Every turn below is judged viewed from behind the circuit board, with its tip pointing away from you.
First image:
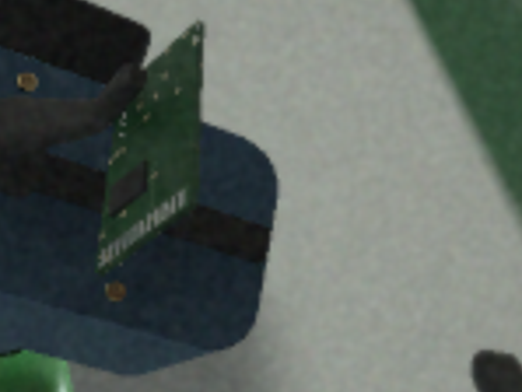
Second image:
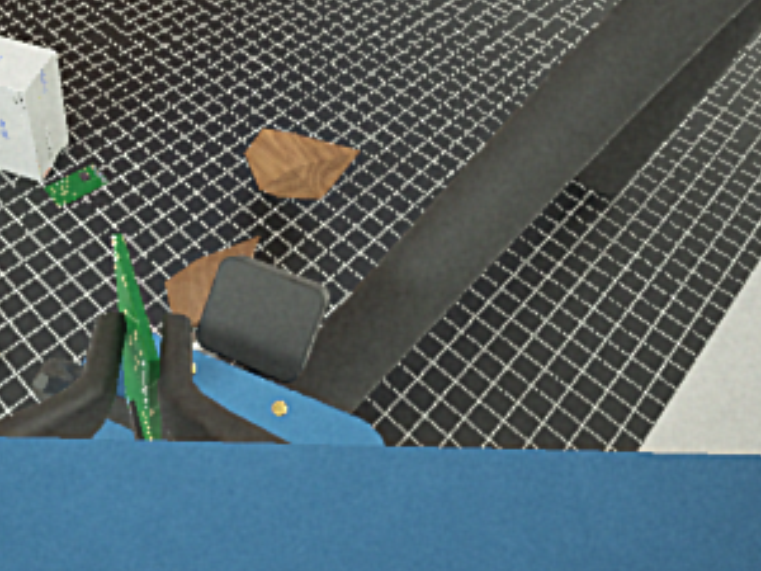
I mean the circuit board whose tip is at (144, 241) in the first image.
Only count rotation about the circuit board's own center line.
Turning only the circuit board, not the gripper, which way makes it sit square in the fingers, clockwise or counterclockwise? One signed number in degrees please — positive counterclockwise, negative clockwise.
-16.2
